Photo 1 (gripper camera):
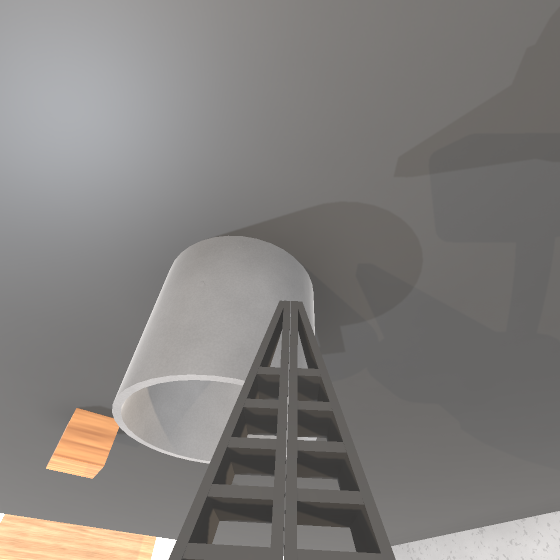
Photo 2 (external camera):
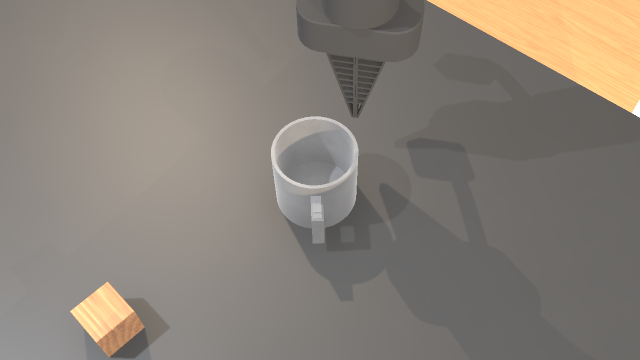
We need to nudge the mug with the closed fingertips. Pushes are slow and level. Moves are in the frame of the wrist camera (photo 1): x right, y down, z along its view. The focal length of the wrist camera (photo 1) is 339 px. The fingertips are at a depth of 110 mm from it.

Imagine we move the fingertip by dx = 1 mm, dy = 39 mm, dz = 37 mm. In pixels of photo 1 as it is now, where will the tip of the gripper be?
[290, 393]

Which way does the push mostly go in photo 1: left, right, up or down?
down

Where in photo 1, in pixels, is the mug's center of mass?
[236, 345]

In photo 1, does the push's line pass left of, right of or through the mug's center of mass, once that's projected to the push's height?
Right of it

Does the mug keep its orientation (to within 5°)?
No.

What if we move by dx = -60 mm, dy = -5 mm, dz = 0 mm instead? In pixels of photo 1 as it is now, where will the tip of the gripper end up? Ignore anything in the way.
[106, 293]

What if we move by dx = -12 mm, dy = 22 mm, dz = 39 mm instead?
[261, 352]
